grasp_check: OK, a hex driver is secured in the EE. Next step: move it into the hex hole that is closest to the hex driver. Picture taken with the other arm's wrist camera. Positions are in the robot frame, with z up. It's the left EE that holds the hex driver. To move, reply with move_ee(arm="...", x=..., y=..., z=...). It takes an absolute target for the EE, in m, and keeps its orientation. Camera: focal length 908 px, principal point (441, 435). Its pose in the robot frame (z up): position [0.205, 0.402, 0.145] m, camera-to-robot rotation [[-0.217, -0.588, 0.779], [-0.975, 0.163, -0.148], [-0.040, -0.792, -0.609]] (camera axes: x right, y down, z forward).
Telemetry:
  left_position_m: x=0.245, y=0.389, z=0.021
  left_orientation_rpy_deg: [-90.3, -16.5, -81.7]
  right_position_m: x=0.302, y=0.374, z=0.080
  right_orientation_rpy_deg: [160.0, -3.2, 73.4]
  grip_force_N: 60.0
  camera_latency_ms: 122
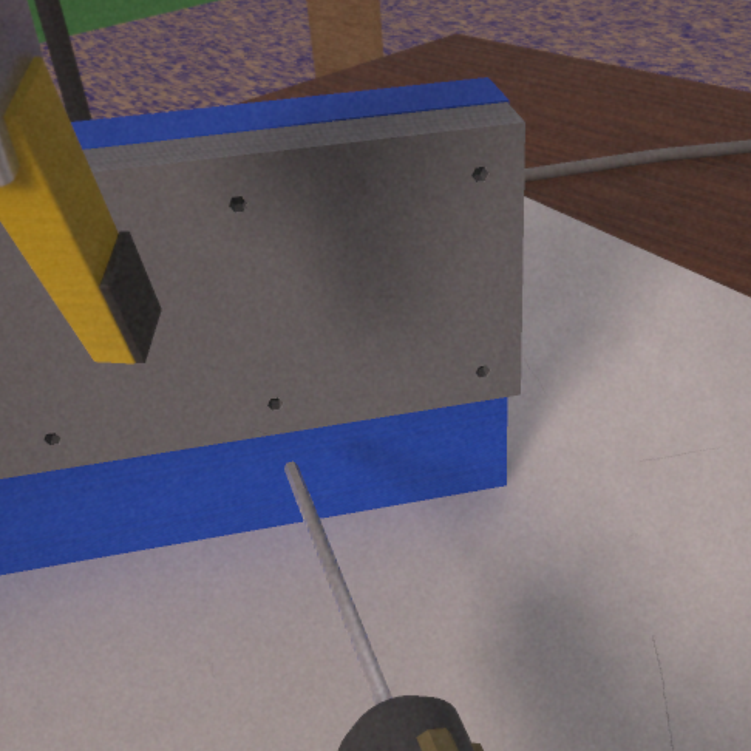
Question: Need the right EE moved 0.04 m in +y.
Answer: move_ee(arm="right", x=0.302, y=0.414, z=0.080)

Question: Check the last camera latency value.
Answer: 122 ms
